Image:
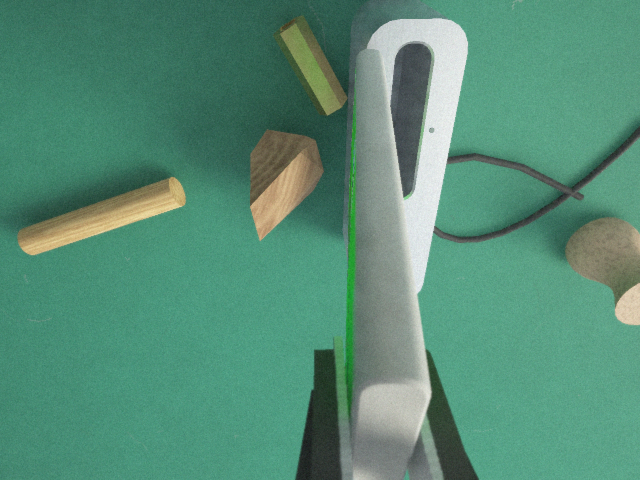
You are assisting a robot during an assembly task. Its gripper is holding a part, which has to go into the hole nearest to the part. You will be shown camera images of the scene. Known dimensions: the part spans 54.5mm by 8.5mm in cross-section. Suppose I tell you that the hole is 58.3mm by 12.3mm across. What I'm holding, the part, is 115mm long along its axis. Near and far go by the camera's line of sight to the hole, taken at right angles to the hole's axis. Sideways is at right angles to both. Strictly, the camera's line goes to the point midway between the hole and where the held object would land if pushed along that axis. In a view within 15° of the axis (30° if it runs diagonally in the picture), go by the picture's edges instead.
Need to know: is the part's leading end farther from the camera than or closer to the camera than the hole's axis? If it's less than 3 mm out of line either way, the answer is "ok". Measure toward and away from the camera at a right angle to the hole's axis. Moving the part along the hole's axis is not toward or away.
Closer
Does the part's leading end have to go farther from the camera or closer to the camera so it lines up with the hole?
Farther
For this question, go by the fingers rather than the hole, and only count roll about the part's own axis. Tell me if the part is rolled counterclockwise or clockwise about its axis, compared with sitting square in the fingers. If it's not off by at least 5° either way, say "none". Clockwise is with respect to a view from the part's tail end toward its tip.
none
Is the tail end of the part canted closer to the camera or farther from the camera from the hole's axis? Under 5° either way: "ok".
ok
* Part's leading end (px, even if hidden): (364, 130)
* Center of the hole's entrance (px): (404, 130)
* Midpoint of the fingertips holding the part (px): (367, 361)
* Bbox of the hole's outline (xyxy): [381, 44, 434, 200]
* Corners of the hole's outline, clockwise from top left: (396, 44), (434, 44), (411, 199), (381, 200)
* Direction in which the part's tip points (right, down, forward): [0.07, -0.66, 0.75]
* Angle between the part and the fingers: 12°
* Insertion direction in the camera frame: [-0.04, -0.60, 0.80]
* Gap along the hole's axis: 4.7 mm
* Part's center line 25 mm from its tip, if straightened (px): (374, 161)
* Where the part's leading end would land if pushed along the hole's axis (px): (362, 125)
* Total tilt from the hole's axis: 8°
